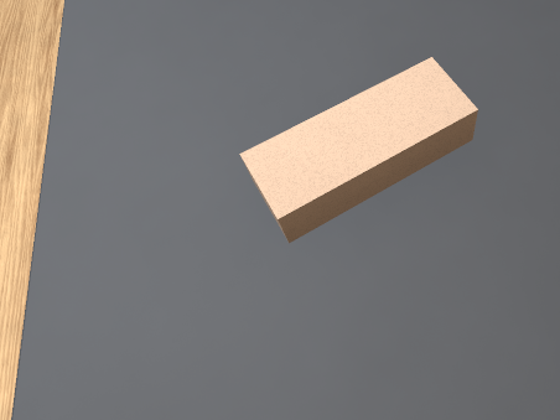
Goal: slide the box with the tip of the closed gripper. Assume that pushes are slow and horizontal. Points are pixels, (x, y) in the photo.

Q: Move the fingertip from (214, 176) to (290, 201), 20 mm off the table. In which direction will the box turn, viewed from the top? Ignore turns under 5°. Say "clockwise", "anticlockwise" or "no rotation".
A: anticlockwise
